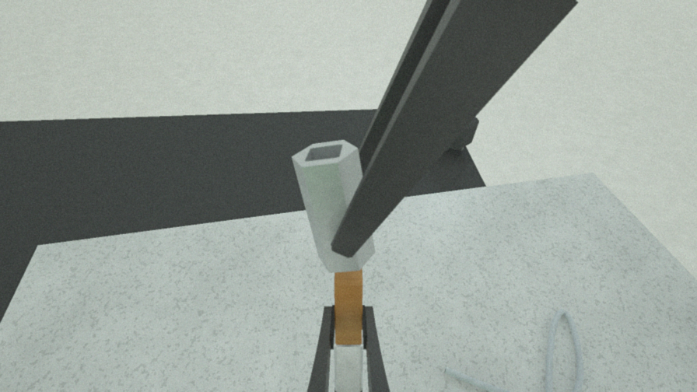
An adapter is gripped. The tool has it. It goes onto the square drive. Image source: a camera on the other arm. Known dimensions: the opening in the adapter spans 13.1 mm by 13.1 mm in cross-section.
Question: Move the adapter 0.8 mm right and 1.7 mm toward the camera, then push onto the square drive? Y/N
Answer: No. Tilt the adapter's rear end 10° right, pivoting on its leading end. Roll it 5° counterclockwise, as seen from its rear end. Then make that move, and guide it straight on.
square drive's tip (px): [348, 275]
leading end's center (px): [346, 255]
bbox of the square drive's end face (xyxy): [333, 266, 363, 285]
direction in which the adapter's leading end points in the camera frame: [0.17, 0.86, 0.48]
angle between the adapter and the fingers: 38°
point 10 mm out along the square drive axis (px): [348, 257]
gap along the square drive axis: 10.0 mm
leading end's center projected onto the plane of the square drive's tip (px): [346, 273]
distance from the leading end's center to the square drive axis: 1.9 mm
